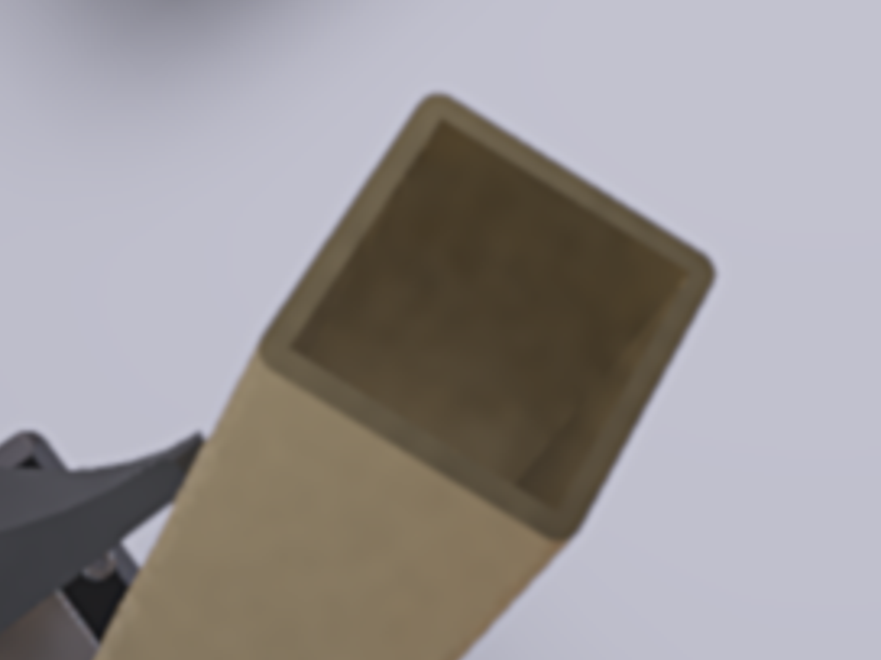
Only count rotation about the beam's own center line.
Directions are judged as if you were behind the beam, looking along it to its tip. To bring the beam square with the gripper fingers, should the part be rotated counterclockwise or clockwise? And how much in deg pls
counterclockwise, 20°
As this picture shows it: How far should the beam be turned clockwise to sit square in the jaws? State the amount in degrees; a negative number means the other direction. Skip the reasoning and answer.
20
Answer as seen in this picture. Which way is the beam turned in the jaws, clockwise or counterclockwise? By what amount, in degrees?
counterclockwise, 20°
